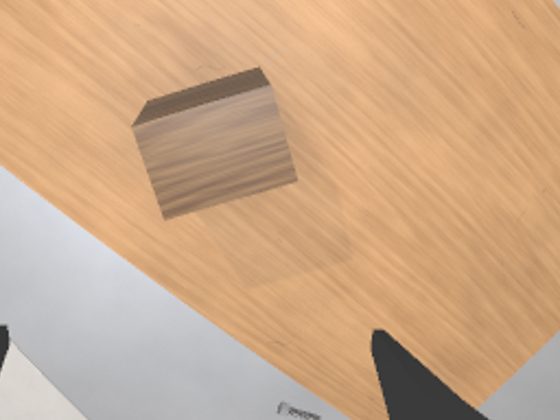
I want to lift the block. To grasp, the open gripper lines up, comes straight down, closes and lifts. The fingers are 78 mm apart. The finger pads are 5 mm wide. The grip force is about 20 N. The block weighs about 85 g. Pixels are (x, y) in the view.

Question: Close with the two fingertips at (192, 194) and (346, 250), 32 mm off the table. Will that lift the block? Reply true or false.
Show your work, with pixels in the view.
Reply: Way in: a finger hits the block at (192, 212).
Answer: false
